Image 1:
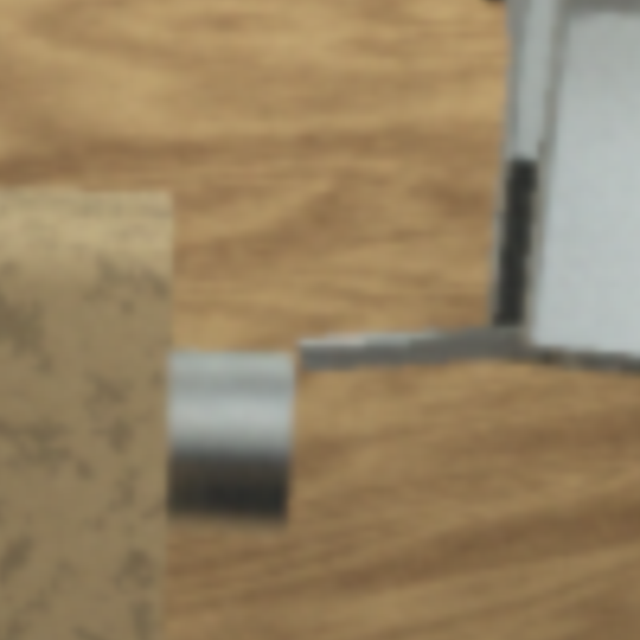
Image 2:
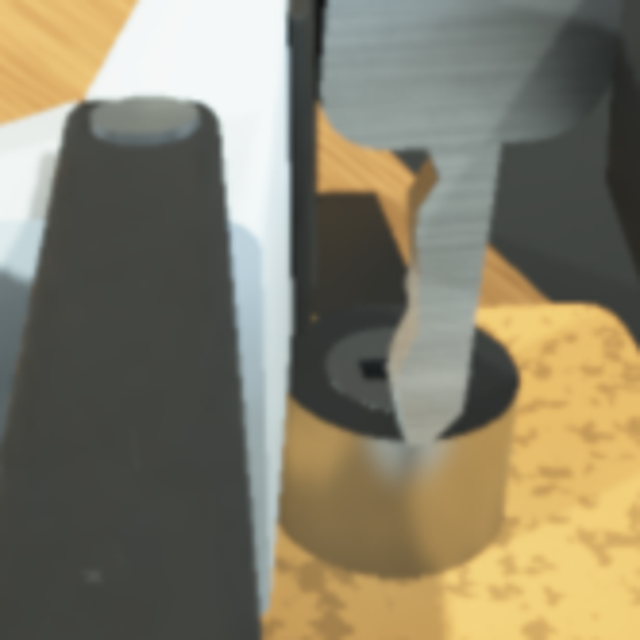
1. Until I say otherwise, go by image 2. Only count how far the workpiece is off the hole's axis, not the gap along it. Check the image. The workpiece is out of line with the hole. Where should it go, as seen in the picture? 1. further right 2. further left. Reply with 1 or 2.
2
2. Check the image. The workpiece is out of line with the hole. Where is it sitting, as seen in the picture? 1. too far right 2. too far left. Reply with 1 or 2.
1
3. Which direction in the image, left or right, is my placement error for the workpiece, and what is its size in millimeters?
Right, 2 mm
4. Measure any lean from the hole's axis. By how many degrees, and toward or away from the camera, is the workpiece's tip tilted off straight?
6 degrees, away from the camera.
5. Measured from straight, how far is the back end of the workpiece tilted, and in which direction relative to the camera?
6°, toward the camera
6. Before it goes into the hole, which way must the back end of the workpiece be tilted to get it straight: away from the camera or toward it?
The back end must be tilted 6° away from the camera.
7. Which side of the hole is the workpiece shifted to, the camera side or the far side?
The camera side, 10 mm.
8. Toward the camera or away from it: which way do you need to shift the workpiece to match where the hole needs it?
Away
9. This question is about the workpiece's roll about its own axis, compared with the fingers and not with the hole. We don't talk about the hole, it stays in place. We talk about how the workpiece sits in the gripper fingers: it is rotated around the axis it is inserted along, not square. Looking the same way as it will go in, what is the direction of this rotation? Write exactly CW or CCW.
CCW
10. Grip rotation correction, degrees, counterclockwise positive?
-14°
